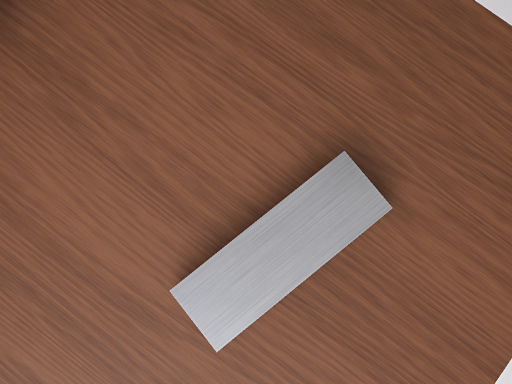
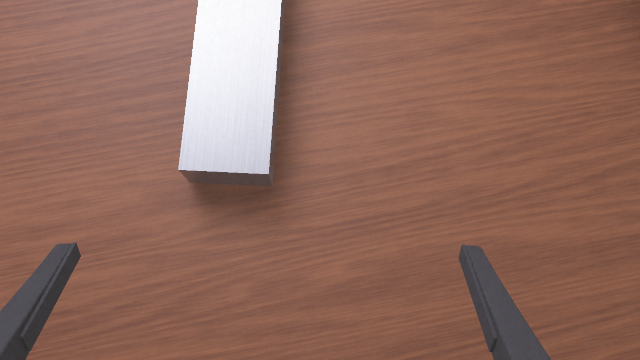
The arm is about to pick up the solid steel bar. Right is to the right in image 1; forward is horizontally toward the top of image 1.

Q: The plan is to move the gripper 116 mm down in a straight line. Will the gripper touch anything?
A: No
